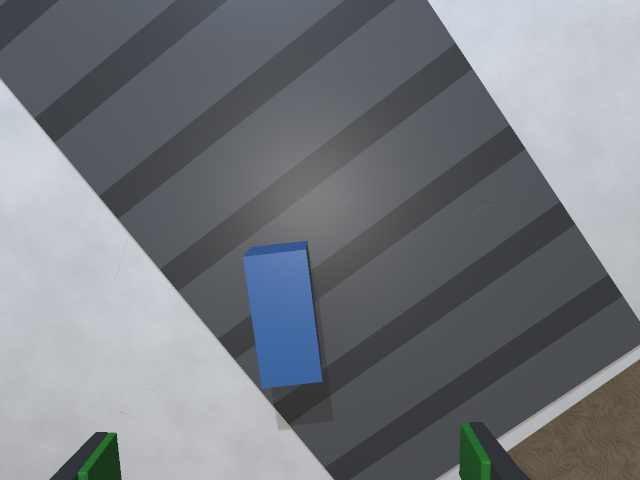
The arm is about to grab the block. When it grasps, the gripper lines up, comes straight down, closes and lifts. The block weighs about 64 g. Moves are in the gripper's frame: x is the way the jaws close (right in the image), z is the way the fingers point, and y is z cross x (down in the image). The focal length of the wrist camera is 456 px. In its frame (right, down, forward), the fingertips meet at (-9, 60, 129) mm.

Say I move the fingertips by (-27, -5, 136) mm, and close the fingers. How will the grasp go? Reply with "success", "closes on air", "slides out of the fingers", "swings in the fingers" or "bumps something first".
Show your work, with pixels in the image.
Open fingertips: (173, 301) and (340, 296)
Their height above the table: 11 mm
Way in: clear.
The fingers overlap it by 17 mm from their tips.
Width at the pads: 34 mm
Once gripped, the pads press on it about 5° from head-on.
Weight: about 64 g
Center of mass: (285, 312), 8 mm horizontally from the middle of where it's gripped
The pads can hold that.
Answer: success

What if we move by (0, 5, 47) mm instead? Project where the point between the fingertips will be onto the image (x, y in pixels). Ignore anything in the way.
(297, 388)

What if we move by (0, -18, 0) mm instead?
(287, 395)

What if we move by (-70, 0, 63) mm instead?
(131, 363)

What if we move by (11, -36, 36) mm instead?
(323, 293)

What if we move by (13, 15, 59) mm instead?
(331, 397)

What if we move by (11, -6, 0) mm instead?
(328, 434)
